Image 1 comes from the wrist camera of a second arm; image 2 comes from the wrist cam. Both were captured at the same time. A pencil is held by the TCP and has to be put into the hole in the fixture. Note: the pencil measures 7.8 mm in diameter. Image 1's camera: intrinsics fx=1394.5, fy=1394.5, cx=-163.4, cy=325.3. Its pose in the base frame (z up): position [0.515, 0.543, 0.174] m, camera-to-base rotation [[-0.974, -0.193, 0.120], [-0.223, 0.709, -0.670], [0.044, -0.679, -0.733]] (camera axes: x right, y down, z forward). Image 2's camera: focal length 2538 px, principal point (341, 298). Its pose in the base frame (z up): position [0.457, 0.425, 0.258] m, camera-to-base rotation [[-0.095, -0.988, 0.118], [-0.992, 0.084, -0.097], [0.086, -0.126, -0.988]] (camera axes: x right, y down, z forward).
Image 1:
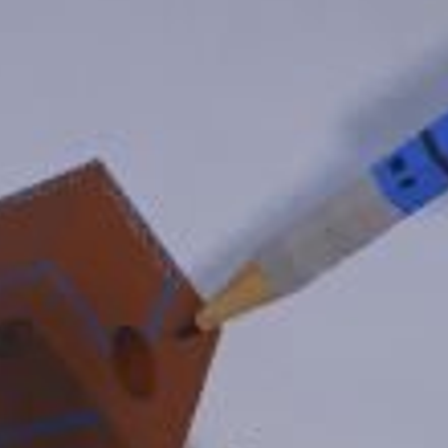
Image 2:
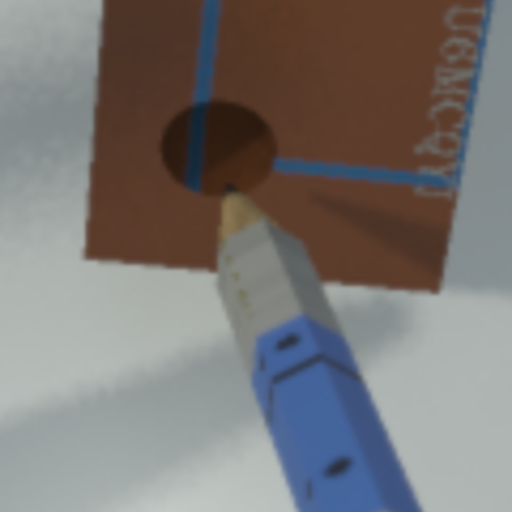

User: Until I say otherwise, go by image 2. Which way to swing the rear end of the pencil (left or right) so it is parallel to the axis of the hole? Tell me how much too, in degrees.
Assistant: Left, 10°
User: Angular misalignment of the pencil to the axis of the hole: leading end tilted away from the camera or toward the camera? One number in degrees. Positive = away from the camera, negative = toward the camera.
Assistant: 13
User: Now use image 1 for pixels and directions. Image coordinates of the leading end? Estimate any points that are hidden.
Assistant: (178, 338)
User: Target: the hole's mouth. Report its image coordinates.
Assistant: (134, 363)
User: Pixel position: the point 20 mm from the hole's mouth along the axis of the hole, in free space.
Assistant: (268, 325)
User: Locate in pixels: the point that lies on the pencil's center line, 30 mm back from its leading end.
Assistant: (367, 207)
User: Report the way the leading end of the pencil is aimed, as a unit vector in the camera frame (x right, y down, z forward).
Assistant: [-0.58, 0.51, 0.63]
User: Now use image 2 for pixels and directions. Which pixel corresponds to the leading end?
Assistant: (228, 187)
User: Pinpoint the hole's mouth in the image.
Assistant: (218, 149)
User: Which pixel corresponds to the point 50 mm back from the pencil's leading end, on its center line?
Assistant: (340, 466)
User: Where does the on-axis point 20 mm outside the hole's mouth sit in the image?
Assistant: (209, 286)
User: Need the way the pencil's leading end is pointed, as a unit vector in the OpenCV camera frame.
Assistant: [-0.19, -0.42, 0.88]
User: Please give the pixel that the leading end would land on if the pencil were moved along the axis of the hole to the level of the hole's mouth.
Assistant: (231, 139)
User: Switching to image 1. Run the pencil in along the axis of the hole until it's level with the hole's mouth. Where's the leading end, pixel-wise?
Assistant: (131, 351)
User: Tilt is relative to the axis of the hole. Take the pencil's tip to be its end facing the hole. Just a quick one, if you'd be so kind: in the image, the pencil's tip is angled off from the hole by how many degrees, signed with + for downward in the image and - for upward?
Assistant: +16°
